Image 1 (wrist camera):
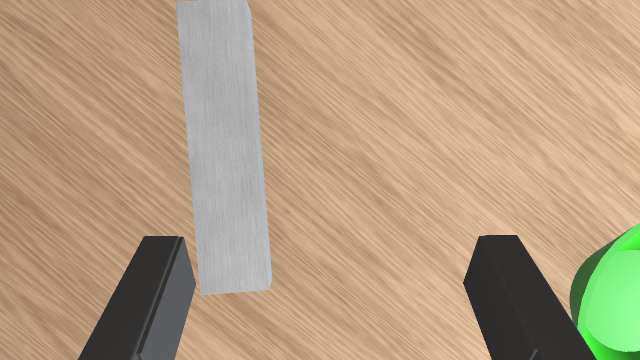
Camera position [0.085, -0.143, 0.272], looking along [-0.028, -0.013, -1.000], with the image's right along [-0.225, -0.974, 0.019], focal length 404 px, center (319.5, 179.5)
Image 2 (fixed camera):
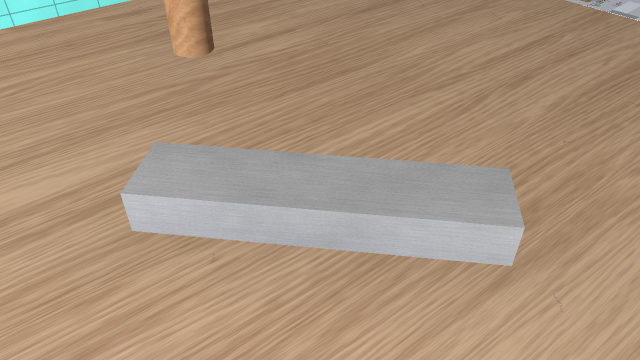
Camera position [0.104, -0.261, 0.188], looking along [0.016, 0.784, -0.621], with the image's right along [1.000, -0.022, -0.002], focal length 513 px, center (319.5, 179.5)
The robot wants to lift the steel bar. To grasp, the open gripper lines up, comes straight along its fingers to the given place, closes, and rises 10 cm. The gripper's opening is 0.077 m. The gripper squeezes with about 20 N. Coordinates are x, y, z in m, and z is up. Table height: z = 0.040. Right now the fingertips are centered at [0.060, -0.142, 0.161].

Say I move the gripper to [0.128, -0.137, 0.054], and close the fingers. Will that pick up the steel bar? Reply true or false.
false
